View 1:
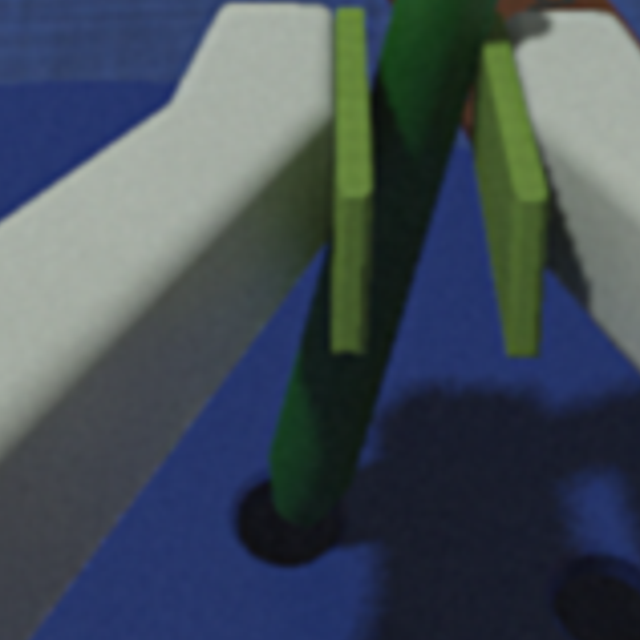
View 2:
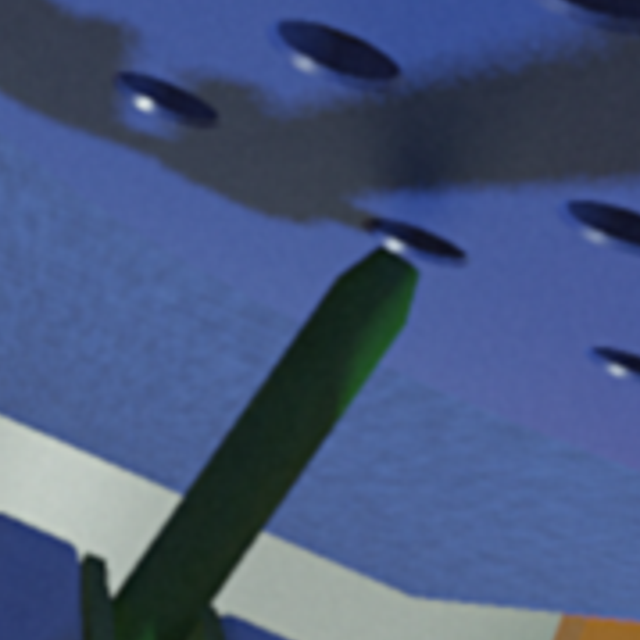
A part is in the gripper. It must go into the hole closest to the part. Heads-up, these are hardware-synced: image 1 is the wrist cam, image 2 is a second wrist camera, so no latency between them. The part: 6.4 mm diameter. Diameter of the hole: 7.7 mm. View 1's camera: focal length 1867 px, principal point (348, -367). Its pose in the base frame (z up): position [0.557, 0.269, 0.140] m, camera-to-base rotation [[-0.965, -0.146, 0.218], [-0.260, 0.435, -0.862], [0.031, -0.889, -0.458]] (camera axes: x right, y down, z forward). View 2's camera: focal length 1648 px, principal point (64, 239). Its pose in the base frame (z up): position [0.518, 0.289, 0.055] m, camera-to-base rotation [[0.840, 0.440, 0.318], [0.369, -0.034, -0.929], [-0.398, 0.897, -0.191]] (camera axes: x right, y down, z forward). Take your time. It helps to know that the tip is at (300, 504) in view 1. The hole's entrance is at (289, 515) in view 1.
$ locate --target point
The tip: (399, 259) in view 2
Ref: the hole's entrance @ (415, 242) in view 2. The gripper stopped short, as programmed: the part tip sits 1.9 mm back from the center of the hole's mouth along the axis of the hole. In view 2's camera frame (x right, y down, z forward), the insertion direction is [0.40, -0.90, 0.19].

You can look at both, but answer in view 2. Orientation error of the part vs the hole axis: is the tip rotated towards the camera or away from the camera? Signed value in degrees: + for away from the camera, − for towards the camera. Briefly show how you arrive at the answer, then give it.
If it were straight, the part would be seen about 75° from end-on
It's seen about 79° from end-on
Its back end leans 79 - 75 = 4° away from the camera, so its tip points towards the camera
=> -4
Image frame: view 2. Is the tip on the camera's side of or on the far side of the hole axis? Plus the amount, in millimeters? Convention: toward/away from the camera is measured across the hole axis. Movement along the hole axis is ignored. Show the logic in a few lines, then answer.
View 2: tip at (399, 259), hole at (415, 242)
View 1: tip at (300, 504), hole at (289, 515)
Let g be the gap along the axis, d the offset away from view 2's camera, and s the offset to the right in view 2
s ≈ -0.6 mm
In view 2 it looks 1.6 mm out along the axis: 0.96 g + 0.27 d = 1.6
In view 1 it looks 0.7 mm out along the axis: 0.61 g + 0.77 d - 0.2 s = 0.7
Solving: g = 1.9 mm, d = -0.7 mm
=> 0.7 mm to the camera's side
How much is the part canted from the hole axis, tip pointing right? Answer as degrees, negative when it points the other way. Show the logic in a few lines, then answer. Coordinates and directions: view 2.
Tip at (399, 259)
30 mm back along its center line: (171, 587)
If it were straight, that would be at (250, 633)
The difference has a component of 91.6 px left
At about 13.84 px/mm, that's 91.6 / 13.84 = 6.6 mm
Its back end leans asin(6.6 / 30) = 13° that way, so its tip points right
=> 13
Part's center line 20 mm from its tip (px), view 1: (364, 283)
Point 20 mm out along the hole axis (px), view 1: (293, 317)
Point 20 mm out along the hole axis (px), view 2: (319, 485)
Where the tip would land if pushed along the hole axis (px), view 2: (408, 237)
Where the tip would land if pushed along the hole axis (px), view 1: (299, 521)
